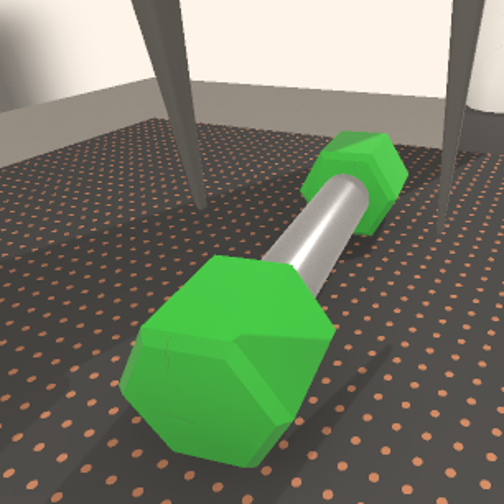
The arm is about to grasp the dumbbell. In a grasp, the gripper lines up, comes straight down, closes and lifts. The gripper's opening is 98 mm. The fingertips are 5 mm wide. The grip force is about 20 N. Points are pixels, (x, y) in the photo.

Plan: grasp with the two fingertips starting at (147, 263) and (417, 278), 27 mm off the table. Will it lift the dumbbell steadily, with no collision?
No
